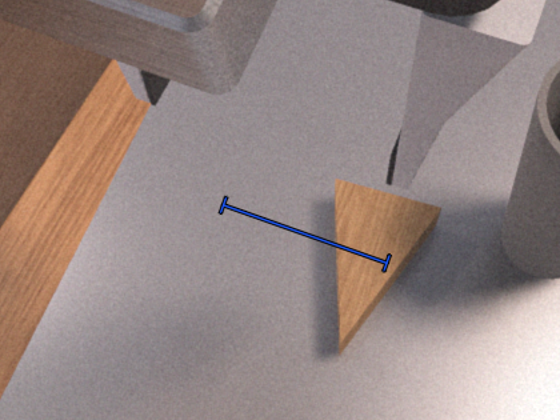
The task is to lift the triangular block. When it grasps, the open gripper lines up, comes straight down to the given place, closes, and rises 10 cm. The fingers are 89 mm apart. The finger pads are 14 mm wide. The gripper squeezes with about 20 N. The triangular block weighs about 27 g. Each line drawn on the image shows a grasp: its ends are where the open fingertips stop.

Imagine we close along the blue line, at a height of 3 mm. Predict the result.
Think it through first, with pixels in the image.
Open fingertips: (223, 205) and (386, 263)
Way in: a finger hits the triangular block at (388, 261).
Answer: A finger hits the triangular block on the way in.
